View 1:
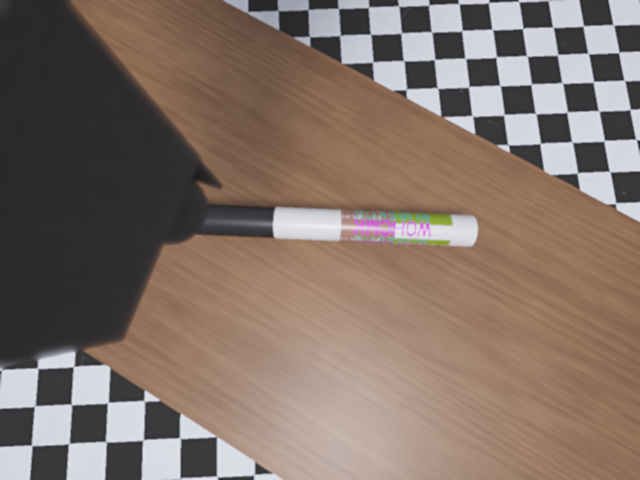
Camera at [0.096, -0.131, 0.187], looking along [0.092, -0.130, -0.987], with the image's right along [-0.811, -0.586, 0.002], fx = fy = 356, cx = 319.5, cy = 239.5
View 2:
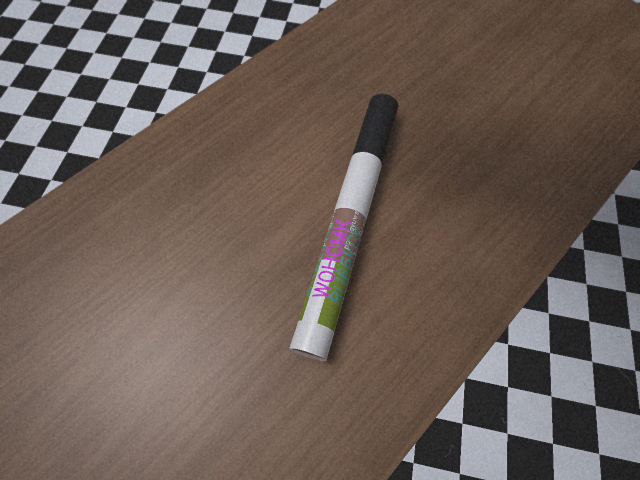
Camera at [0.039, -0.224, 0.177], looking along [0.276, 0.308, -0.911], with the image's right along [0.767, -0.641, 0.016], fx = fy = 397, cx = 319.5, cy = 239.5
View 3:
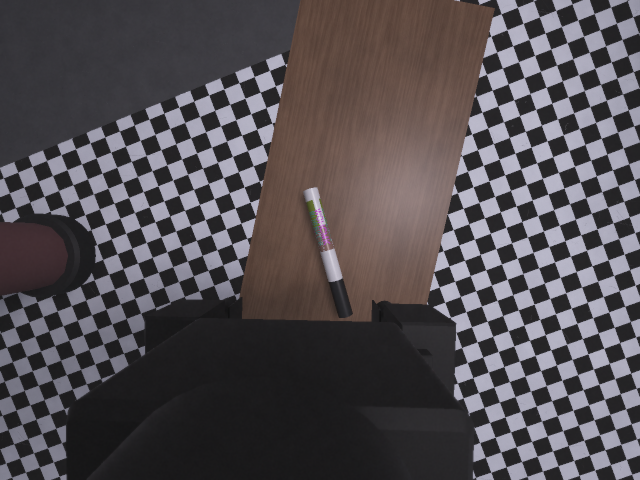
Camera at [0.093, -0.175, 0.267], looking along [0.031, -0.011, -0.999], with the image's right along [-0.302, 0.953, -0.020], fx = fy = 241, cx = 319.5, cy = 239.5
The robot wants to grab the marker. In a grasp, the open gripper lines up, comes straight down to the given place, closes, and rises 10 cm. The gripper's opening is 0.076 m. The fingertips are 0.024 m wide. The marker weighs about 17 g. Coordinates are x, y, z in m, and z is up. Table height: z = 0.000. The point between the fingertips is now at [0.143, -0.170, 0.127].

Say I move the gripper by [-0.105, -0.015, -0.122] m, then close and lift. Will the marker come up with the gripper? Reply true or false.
true

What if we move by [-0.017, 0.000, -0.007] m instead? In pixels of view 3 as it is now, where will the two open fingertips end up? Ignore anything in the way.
[254, 287] and [377, 289]

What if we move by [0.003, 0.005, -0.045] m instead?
[267, 302] and [365, 304]
